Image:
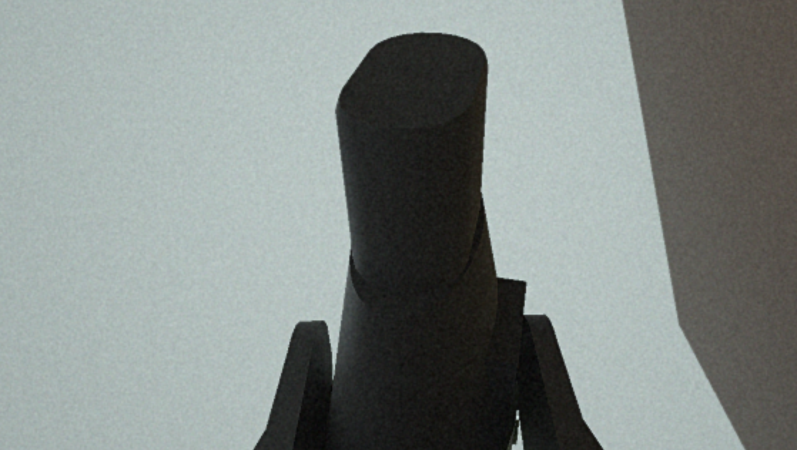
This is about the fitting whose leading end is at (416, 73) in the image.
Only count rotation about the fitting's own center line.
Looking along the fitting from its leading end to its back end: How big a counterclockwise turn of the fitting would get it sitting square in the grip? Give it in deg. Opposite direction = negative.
13
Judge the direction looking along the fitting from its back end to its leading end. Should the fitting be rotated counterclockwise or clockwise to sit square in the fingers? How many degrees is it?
13° clockwise
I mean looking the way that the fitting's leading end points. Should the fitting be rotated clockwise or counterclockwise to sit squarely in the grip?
Clockwise
